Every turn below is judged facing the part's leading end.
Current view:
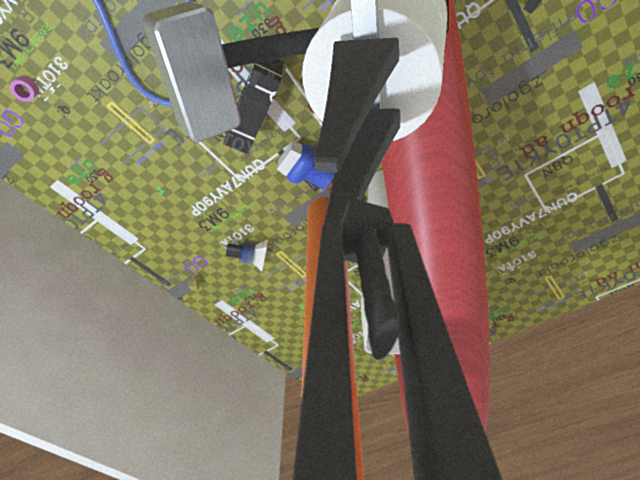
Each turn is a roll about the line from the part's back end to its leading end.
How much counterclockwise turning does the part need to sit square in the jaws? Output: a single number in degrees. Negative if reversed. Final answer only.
-16
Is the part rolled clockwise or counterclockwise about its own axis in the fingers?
counterclockwise
